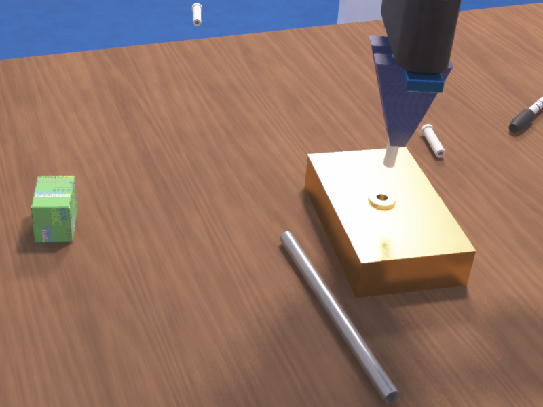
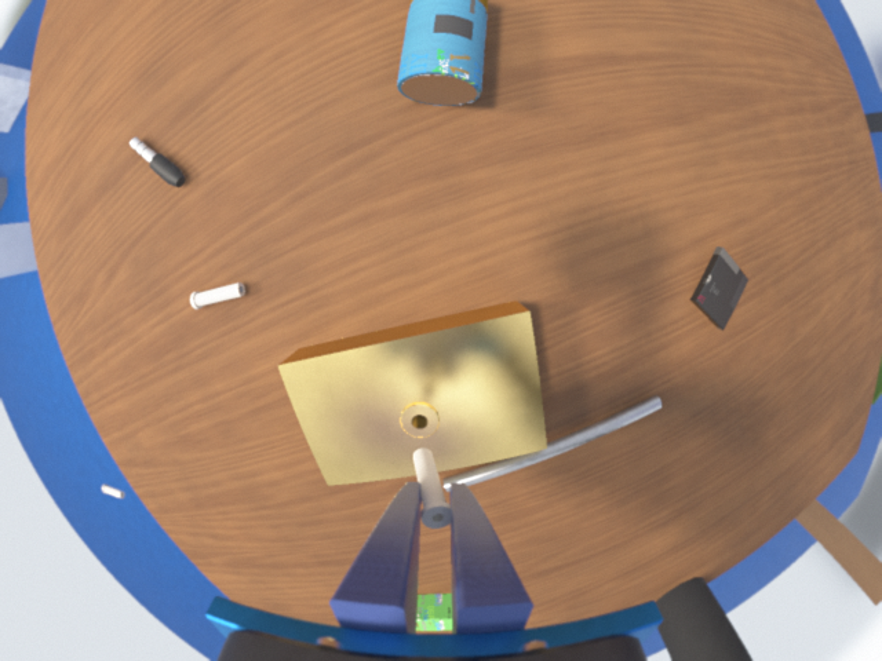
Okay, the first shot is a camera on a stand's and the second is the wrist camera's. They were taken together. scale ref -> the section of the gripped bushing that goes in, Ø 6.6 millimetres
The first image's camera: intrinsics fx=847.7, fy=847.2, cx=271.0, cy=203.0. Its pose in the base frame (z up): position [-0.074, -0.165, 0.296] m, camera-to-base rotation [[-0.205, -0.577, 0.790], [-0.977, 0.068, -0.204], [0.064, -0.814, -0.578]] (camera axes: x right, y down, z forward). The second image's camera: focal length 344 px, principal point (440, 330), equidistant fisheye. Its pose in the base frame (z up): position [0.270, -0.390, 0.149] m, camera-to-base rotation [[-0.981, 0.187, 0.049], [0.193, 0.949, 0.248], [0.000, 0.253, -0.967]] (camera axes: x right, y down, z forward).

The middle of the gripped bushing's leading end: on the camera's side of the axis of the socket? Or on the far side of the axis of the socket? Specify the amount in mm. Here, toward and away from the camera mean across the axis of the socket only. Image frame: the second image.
0 mm

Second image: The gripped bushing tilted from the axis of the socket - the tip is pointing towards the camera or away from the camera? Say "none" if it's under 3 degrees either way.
none

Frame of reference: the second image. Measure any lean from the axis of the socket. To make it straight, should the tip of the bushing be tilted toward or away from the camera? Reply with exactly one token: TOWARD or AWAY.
TOWARD

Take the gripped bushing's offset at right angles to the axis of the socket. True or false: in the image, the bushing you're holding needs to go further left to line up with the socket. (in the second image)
True

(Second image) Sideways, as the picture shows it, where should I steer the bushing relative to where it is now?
Further left

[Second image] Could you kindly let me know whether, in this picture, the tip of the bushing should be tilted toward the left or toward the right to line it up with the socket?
The tip should be tilted toward the right.

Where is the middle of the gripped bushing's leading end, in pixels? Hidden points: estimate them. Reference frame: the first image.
(388, 163)

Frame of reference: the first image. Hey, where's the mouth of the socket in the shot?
(382, 197)

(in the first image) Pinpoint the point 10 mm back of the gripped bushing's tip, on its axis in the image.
(392, 150)

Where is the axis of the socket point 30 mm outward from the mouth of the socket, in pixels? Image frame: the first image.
(389, 152)

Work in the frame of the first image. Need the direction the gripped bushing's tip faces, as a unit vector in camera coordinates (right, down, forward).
[-0.08, 0.70, 0.71]

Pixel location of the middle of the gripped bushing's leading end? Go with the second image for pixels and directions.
(422, 456)

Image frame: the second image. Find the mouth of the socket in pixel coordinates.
(419, 421)

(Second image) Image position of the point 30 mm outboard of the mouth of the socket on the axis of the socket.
(414, 466)

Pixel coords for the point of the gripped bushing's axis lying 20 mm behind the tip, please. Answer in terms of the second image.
(431, 492)

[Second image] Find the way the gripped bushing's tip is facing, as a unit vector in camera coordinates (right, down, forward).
[-0.18, -0.24, 0.96]

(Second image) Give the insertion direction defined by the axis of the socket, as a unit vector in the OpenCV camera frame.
[0.00, -0.25, 0.97]

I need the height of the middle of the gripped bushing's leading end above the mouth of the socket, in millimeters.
24

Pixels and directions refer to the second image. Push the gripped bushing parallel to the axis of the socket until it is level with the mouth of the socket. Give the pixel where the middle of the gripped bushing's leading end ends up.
(425, 421)

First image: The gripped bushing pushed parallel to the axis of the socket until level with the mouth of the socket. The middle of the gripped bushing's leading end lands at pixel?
(382, 199)
